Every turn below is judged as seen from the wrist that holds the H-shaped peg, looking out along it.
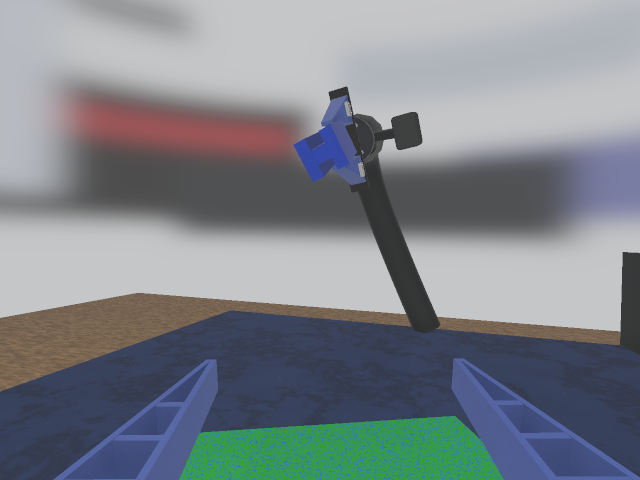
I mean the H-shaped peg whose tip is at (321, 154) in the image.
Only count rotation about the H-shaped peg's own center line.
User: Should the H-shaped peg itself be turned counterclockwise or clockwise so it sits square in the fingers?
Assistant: counterclockwise
